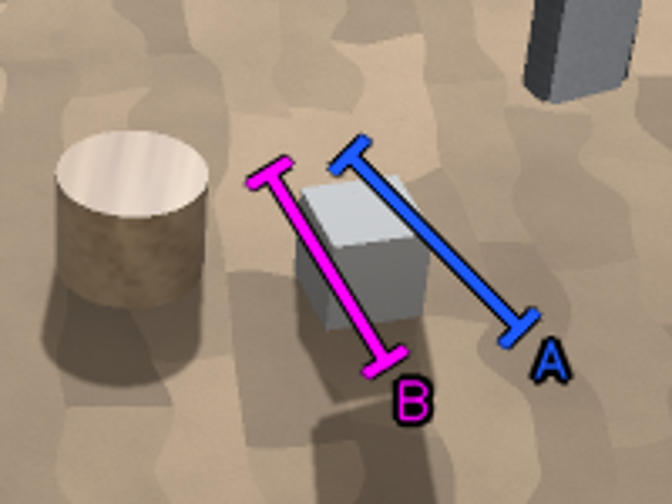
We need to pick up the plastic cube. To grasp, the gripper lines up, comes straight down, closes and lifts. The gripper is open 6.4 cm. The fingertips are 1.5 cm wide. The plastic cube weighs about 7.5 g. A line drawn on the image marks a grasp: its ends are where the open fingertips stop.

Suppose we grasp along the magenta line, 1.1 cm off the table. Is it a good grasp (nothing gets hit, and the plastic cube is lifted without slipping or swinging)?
Yes.
